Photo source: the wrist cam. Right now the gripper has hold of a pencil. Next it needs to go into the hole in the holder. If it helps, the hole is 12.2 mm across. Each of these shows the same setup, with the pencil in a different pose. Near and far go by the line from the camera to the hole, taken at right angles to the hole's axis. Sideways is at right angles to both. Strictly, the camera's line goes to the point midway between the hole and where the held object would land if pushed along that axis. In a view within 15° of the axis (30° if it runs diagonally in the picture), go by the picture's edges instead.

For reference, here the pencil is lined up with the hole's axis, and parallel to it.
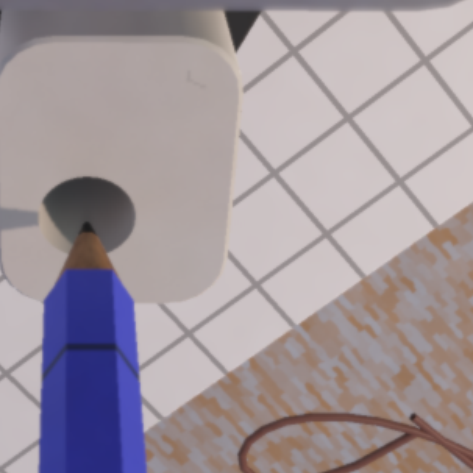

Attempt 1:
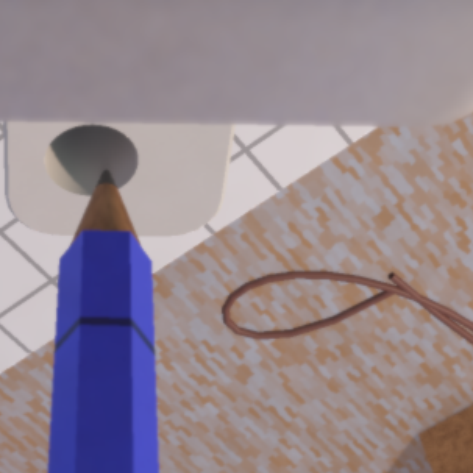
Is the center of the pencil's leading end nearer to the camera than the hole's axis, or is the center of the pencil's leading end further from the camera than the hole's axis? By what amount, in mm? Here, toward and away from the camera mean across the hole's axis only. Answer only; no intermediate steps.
Nearer, 6.6 mm
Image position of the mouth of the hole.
(91, 161)

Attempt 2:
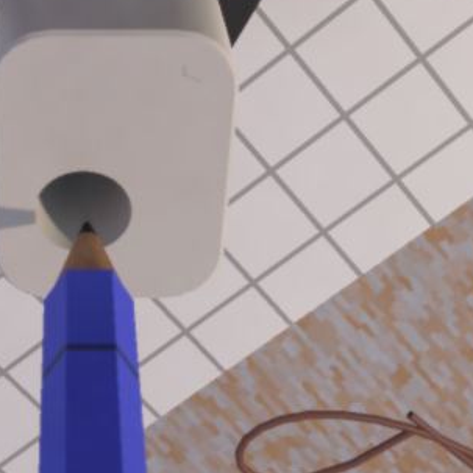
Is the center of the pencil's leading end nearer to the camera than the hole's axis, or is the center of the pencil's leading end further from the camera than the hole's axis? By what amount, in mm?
Further, 0.6 mm
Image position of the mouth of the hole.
(82, 212)

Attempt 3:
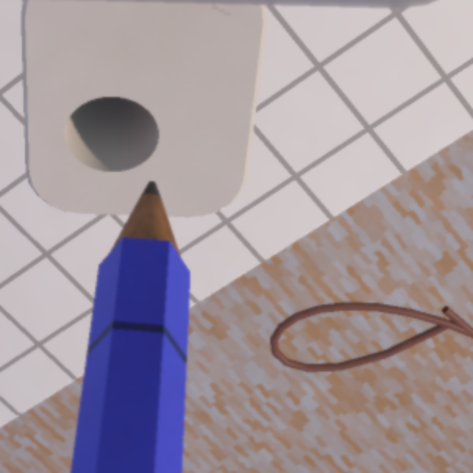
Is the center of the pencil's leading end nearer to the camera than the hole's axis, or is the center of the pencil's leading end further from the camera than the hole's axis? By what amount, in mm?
Nearer, 1.5 mm
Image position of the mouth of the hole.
(111, 135)

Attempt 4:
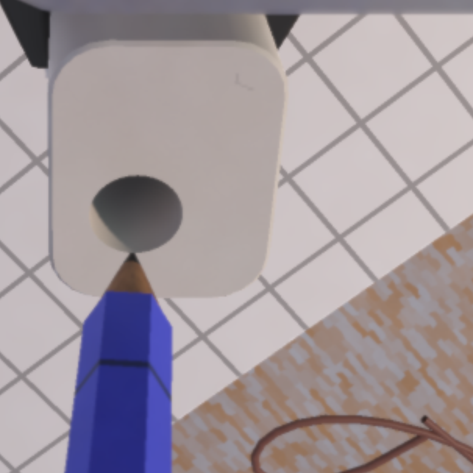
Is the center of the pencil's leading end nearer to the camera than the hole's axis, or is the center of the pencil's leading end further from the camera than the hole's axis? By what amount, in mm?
Further, 1.4 mm
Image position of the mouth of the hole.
(135, 214)

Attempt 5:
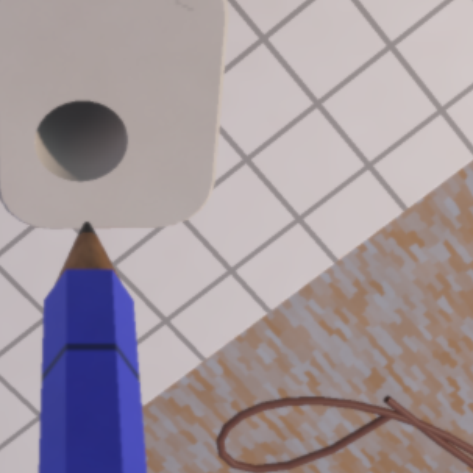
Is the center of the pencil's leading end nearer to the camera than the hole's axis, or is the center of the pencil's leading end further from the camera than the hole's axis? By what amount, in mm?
Further, 4.9 mm
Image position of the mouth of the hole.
(81, 141)

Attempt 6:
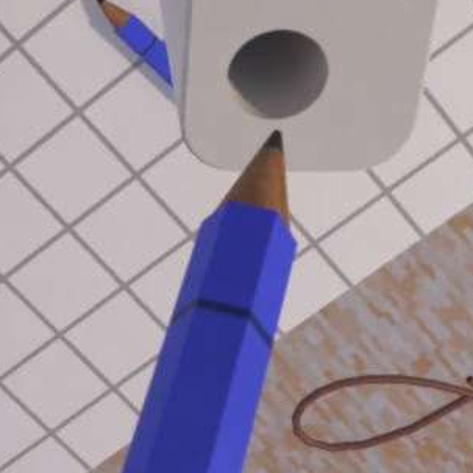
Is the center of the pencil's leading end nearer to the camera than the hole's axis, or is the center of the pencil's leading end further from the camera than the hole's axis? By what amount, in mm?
Further, 0.2 mm
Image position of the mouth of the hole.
(277, 75)

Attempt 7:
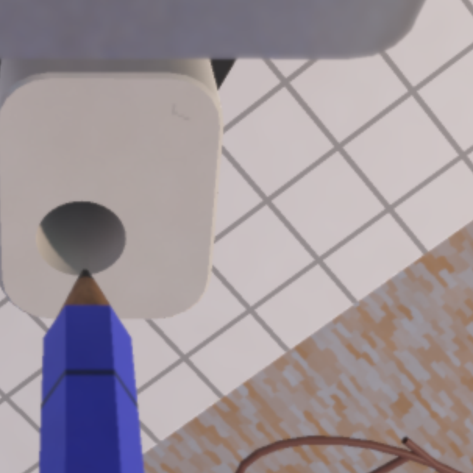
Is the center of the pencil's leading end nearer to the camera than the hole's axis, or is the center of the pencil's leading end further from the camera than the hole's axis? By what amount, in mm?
Nearer, 1.9 mm
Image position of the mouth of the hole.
(80, 239)
